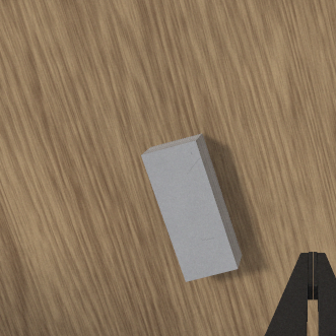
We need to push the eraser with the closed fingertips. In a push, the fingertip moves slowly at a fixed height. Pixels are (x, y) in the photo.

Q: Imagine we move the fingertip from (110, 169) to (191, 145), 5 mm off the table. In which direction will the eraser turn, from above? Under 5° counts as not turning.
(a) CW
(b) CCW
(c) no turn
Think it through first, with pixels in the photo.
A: In the photo, it goes mostly right.
The center of mass is at (194, 207).
The push's line passes above the center of mass.
Pushing right, above the center of mass, turns it clockwise.
Answer: a
